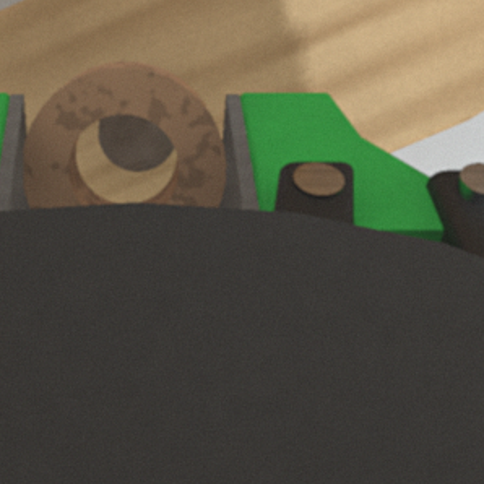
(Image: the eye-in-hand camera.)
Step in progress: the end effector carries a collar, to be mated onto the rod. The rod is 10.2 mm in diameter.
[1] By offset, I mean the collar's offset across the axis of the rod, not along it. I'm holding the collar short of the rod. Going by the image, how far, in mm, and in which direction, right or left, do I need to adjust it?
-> 1.6 mm, right
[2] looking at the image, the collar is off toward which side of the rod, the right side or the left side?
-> the left side
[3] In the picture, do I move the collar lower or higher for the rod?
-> Move it higher in the picture.
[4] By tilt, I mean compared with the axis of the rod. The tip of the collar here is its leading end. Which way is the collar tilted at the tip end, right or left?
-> Right
